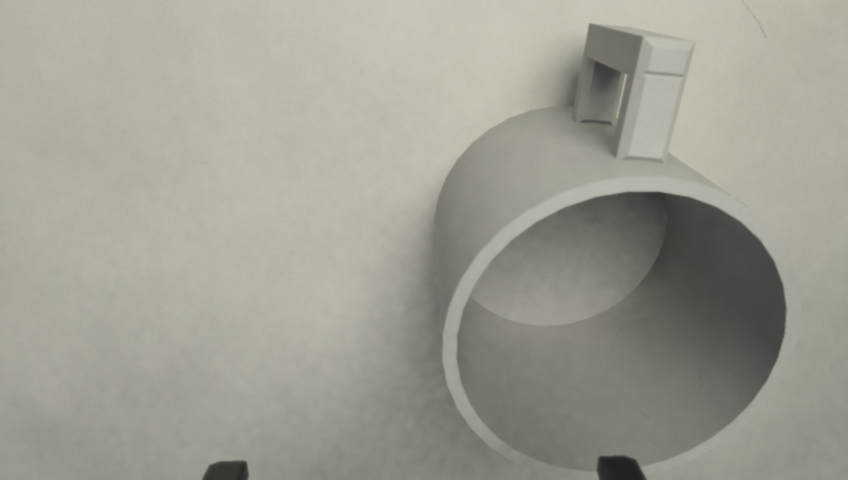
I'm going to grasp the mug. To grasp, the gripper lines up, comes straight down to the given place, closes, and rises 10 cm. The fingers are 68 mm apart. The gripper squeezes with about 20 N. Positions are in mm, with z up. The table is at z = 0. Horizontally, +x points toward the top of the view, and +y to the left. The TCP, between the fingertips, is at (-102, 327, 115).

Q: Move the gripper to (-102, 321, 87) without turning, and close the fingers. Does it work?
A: No.

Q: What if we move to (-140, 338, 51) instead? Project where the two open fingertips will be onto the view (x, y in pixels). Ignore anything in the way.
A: (280, 409) and (494, 406)

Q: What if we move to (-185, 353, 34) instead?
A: (260, 477) and (443, 475)

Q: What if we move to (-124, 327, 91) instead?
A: (283, 462) and (560, 458)
